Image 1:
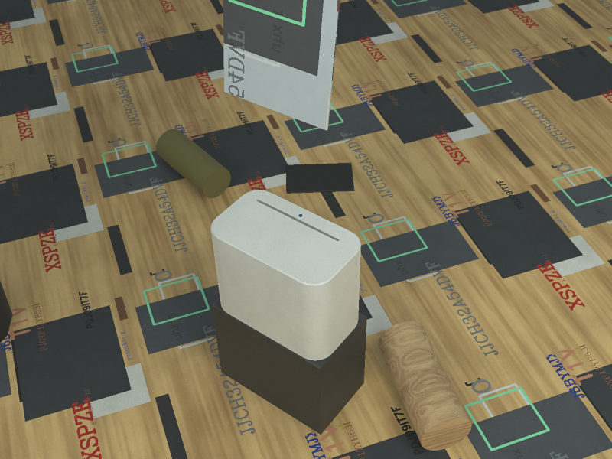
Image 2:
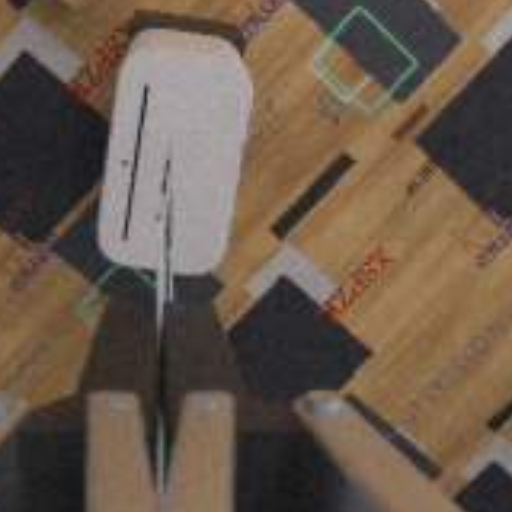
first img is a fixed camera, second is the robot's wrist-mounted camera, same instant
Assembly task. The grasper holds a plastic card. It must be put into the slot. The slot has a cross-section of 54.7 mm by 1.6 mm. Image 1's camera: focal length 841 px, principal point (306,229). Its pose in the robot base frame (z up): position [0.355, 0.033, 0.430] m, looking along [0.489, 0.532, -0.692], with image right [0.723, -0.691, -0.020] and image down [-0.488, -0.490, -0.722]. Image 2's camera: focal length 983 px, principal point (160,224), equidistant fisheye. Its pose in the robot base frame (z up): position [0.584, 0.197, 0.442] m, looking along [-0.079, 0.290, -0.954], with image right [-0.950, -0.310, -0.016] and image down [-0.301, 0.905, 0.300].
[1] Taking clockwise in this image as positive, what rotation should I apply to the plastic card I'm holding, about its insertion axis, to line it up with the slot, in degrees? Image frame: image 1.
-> +8°
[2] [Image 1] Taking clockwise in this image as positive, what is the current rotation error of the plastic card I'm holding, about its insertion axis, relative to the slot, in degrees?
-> -8°
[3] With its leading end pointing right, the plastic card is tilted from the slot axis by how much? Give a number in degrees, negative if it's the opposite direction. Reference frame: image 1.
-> -4
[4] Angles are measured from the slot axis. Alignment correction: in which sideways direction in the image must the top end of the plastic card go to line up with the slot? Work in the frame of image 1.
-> Left
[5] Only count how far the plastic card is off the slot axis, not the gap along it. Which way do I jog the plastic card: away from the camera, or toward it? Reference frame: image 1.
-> away
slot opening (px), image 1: (296,219)
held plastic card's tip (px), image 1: (275,110)
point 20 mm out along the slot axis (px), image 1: (295,191)
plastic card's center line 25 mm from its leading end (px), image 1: (276,64)
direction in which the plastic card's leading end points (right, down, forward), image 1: [-0.06, 0.71, 0.70]
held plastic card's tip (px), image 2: (171,246)
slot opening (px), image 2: (135,164)
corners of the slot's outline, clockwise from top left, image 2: (144,86), (149,87), (126,240), (122,239)
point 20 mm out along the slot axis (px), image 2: (132,180)
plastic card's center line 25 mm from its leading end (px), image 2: (168,272)
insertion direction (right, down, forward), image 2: [0.02, -0.30, 0.95]
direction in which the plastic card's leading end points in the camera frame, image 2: [0.04, -0.23, 0.97]
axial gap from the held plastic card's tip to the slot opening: 77.7 mm
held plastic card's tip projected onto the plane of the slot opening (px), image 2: (172,170)
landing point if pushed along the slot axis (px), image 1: (281,232)
